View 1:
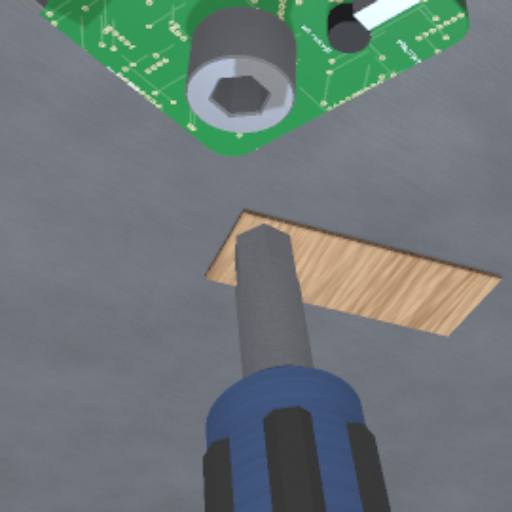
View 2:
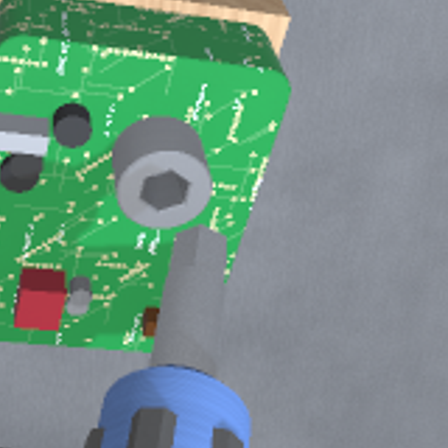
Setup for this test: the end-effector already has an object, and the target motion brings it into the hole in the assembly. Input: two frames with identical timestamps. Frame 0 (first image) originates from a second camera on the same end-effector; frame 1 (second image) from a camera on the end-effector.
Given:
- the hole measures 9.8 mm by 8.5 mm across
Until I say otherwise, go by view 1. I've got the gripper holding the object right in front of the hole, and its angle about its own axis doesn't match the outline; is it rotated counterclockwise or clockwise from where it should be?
It's rotated 16° counterclockwise from where it should be.

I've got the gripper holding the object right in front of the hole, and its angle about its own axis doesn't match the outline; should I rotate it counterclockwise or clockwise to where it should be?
Rotate it 16° clockwise.

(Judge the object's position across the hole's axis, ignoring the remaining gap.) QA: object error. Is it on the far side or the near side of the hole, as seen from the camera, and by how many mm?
Far side, 7 mm

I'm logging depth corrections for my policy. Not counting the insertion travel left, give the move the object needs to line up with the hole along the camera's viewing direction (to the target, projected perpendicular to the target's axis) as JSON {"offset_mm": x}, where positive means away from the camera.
{"offset_mm": -7}

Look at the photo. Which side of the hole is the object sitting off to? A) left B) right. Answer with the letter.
B

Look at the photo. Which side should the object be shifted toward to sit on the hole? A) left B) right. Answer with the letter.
A

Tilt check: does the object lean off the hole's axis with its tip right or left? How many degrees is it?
7 degrees left

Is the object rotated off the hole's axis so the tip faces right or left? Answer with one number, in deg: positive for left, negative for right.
7

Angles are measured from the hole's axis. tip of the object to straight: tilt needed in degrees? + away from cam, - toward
-14°

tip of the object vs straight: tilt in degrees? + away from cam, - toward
+14°

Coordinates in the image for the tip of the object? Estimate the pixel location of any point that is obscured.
(261, 244)

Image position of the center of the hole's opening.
(240, 96)

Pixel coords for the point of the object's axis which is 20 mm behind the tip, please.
(274, 340)

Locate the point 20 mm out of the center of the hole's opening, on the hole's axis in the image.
(232, 190)

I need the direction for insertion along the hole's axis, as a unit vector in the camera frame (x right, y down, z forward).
[0.01, -0.69, 0.72]

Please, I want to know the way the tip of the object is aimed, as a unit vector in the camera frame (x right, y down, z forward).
[-0.12, -0.51, 0.85]

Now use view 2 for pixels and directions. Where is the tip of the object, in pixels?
(201, 243)

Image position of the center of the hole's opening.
(165, 192)

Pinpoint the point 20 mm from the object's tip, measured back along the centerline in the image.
(187, 337)

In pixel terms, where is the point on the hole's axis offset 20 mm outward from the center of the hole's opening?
(179, 263)

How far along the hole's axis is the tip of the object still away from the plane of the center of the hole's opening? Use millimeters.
25 mm

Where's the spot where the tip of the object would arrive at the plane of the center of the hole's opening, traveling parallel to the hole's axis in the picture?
(180, 156)

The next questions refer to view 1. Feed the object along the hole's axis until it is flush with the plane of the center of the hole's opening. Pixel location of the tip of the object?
(267, 127)

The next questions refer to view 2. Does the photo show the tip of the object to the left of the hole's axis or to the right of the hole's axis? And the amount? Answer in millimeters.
4 mm right

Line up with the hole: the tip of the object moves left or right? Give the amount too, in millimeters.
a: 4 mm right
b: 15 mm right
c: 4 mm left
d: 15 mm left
c
